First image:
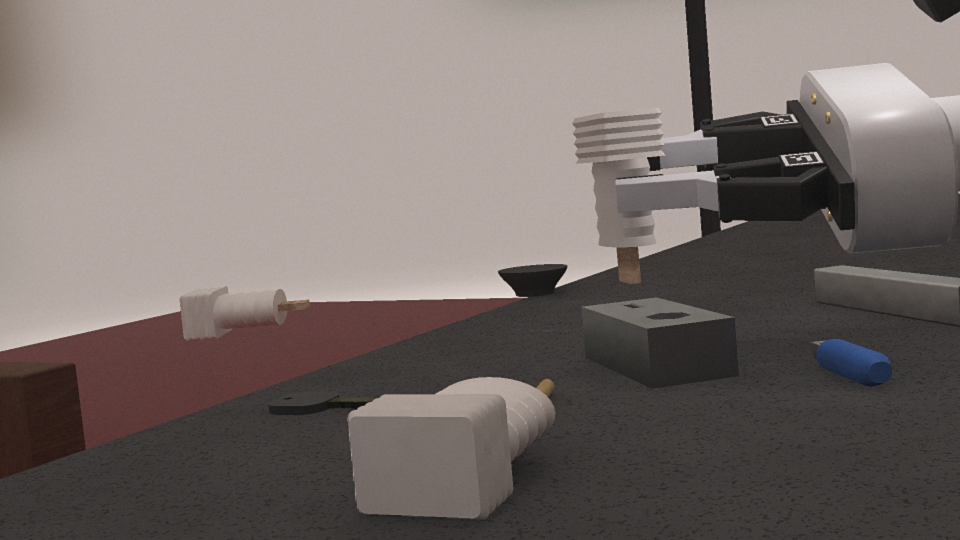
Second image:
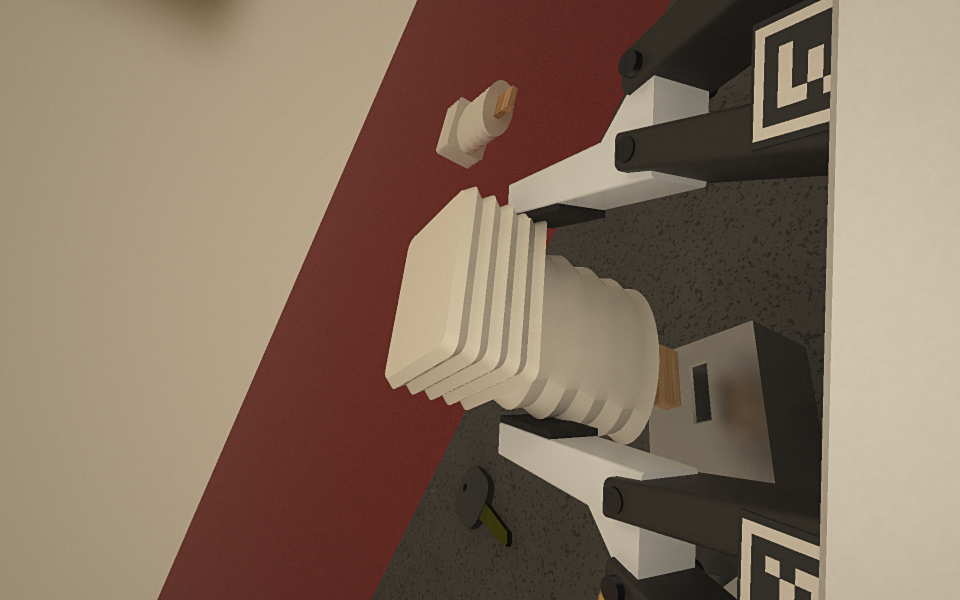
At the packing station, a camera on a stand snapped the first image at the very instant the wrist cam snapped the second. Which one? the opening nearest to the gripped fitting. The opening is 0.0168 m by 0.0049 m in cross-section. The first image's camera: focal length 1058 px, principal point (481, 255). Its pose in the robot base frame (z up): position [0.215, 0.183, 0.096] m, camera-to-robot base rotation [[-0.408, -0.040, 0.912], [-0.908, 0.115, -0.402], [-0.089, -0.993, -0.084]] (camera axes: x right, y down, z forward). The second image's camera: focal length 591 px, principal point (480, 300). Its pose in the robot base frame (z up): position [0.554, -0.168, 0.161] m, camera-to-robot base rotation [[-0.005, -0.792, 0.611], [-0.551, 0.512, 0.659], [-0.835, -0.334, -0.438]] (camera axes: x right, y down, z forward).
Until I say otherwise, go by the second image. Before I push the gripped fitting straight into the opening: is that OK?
Yes. It's lined up and straight, so slide it straight in.

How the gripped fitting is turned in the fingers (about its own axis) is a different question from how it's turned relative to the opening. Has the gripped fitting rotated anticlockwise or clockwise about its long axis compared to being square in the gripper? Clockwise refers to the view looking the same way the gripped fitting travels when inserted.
anticlockwise

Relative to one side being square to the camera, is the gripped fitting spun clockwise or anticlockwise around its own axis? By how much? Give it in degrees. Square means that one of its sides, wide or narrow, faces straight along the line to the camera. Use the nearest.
31° anticlockwise
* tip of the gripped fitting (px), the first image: (630, 282)
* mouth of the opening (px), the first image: (632, 305)
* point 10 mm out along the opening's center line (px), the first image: (630, 284)
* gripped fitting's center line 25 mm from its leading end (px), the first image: (625, 229)
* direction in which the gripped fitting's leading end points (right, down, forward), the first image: [0.10, 0.99, 0.09]
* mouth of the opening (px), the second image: (700, 391)
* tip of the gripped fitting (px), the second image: (673, 380)
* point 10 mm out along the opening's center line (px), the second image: (676, 382)
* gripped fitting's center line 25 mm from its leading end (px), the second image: (606, 355)
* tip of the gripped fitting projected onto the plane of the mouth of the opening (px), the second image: (699, 391)
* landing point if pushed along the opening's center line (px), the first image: (631, 305)
